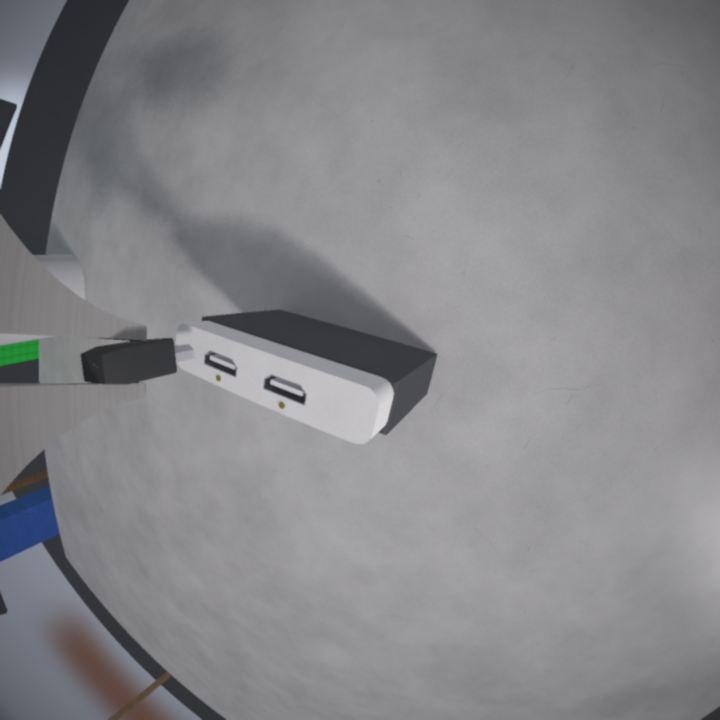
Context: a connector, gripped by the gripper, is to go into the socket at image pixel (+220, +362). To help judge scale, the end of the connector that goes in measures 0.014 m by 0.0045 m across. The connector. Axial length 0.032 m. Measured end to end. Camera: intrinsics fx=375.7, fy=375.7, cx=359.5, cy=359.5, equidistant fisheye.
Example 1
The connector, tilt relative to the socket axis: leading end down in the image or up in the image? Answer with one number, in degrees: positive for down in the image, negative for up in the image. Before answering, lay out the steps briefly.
Leading end at (180, 351)
30 mm back along its center line: (99, 366)
If it were straight, that would be at (100, 367)
The difference has a component of 1.0 px up in the image
At about 3.75 px/mm, that's 1.0 / 3.75 = 0.3 mm
Its back end leans asin(0.3 / 30) = 1° that way, so its leading end points down in the image
So: 1
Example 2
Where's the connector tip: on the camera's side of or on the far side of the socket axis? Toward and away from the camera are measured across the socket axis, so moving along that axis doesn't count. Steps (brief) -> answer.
Leading end at (180, 351), socket at (220, 362)
Gap along the axis ≈ 7.4 mm
Pushed straight in, it lands at (197, 348)
Its miss has a component of 19.2 px away from the camera
Scale that way ≈ 2.03 px/mm
Offset = 19.2 / 2.03 = 9.5 mm
So: Far side
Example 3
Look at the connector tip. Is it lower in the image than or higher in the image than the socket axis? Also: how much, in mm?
6.2 mm higher
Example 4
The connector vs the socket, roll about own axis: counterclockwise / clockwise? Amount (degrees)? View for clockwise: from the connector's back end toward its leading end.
16° counterclockwise
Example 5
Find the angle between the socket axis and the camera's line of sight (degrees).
46
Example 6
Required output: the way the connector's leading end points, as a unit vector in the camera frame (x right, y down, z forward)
[0.41, -0.15, 0.90]
